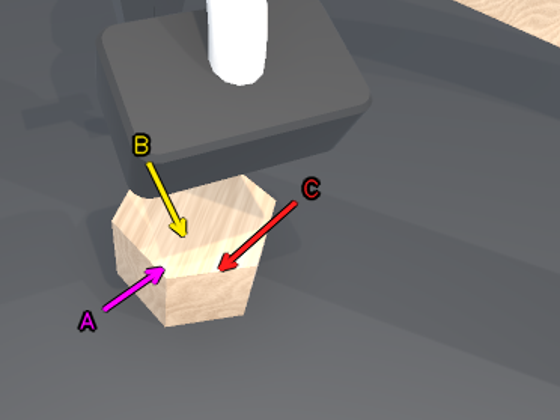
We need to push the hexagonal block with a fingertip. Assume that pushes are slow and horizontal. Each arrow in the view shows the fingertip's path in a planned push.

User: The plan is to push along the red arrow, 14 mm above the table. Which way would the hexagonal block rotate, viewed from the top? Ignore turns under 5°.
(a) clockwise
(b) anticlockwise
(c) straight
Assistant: a
